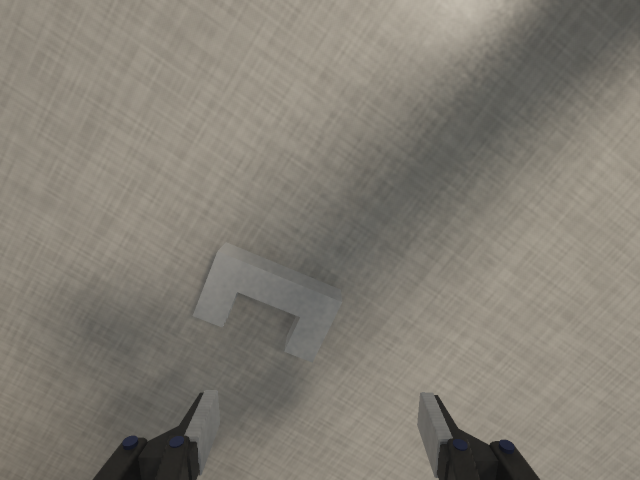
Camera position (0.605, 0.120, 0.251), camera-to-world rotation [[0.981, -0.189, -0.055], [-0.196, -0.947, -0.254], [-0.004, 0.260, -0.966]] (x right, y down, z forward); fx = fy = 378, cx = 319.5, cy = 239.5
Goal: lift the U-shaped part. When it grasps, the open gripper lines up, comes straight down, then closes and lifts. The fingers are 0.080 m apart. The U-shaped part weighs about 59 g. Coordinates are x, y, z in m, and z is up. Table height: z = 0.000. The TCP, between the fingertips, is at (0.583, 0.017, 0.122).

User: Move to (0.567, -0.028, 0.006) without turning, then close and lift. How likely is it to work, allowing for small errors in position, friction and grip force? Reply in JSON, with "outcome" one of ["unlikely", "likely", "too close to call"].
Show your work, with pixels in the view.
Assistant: Open fingertips: (256, 352) and (365, 354)
Their height above the table: 0.006 m
Way in: clear.
The fingers overlap it by 0.016 m from their tips.
They only catch its edge, so the first finger pushes it aside.
Answer: {"outcome": "unlikely"}
